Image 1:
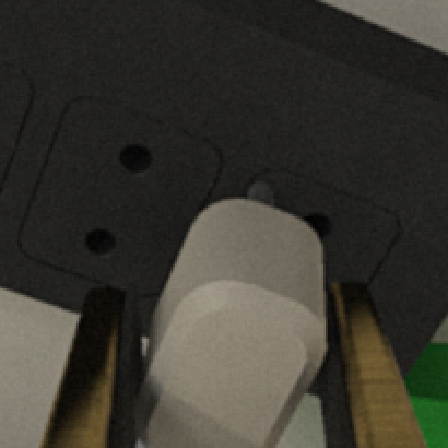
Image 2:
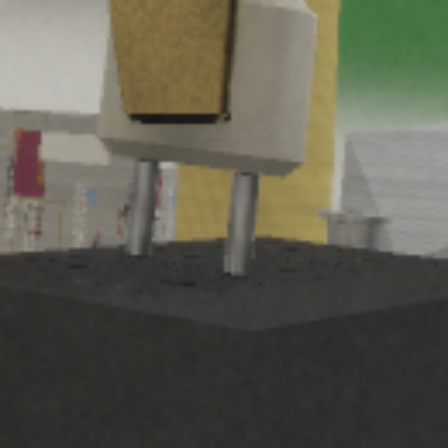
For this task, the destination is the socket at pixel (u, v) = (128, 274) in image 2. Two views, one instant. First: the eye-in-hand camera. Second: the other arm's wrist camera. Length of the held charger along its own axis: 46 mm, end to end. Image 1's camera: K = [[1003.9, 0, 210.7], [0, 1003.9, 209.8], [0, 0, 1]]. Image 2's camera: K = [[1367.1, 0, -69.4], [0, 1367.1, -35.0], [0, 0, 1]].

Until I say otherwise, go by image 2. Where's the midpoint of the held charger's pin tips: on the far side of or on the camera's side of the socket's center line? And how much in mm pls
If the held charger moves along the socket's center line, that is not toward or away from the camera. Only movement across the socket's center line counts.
8.3 mm to the far side
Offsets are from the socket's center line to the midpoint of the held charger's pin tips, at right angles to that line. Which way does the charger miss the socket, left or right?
right
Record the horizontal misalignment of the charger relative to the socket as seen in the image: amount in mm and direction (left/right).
9.3 mm right
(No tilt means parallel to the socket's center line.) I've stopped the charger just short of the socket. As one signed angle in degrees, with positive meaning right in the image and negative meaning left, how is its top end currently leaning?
4°
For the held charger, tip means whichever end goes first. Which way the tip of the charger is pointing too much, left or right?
It points too much to the left.
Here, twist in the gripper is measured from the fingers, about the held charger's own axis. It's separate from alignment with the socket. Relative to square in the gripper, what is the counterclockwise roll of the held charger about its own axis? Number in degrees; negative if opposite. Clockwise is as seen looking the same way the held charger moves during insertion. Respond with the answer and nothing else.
-23
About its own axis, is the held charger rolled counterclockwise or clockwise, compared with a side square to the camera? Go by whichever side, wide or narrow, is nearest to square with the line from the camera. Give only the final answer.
clockwise
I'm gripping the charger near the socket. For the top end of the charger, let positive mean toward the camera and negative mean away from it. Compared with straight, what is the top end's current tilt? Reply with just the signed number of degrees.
-2
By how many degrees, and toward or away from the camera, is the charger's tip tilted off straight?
2 degrees, toward the camera.
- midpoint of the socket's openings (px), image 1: [293, 267]
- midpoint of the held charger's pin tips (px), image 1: [241, 234]
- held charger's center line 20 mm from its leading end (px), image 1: [234, 294]
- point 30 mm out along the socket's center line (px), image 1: [299, 373]
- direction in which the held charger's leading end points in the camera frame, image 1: [0.08, -0.47, 0.88]
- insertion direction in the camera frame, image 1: [0.03, -0.52, 0.85]
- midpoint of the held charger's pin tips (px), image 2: [185, 266]
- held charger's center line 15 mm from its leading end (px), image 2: [195, 176]
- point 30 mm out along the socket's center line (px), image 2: [136, 89]
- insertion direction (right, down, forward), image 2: [-0.06, 0.99, -0.09]
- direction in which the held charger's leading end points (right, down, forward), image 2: [-0.13, 0.99, -0.11]
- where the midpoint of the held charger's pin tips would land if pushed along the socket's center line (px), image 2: [185, 272]
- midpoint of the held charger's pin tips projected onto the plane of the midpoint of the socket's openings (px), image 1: [241, 231]
